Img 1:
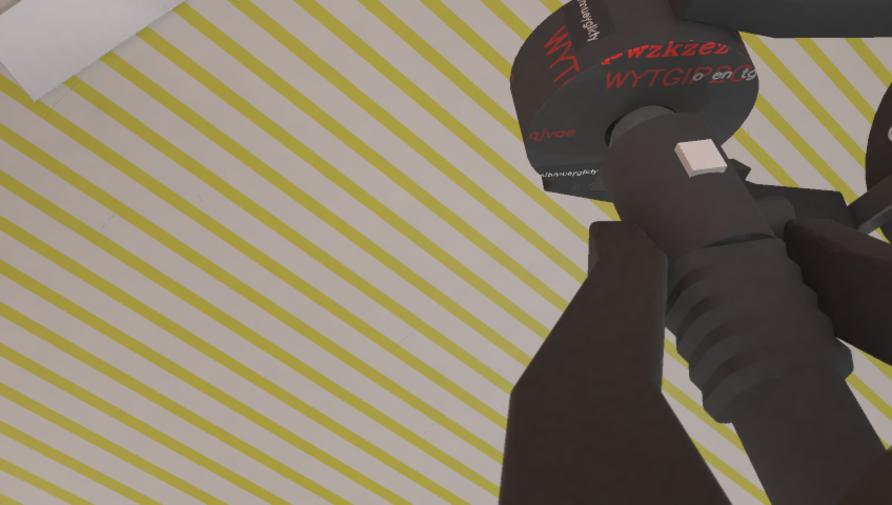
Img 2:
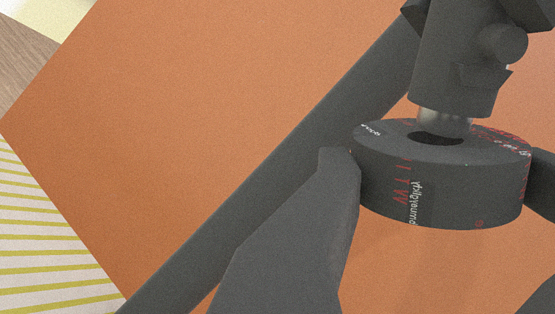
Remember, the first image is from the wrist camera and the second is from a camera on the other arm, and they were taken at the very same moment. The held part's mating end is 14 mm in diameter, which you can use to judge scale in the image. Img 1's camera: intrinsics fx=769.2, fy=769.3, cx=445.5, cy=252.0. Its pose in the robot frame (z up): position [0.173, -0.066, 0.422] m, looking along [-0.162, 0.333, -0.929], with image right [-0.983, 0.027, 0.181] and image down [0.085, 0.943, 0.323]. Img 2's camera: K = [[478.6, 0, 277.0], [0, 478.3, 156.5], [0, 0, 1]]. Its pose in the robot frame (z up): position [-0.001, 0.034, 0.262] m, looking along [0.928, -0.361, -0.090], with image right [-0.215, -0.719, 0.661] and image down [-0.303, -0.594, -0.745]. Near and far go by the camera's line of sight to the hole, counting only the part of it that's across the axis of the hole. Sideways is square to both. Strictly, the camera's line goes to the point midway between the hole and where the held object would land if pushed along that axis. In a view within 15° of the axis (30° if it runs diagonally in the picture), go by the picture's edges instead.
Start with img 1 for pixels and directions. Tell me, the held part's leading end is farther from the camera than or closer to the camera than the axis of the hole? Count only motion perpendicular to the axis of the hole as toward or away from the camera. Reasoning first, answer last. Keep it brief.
Img 1: tip at [641, 129], hole at [640, 129]
Img 2: tip at [440, 130], hole at [434, 137]
Let g be the gap along the axis, d the offset away from img 1's camera, and s the offset to the right in img 1
s ≈ 0.0 mm
In img 1 it looks 0.0 mm out along the axis: 0.84 g + 0.55 d = 0.0
In img 2 it looks 2.1 mm out along the axis: 0.97 g - 0.22 d - 0.12 s = 2.1
Solving: g = 1.6 mm, d = -2.5 mm
Final answer: Closer

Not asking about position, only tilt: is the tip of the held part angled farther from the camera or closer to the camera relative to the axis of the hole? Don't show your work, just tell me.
Farther
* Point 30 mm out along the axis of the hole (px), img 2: [449, 19]
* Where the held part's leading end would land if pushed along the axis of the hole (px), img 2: [440, 136]
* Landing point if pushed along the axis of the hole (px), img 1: [638, 122]
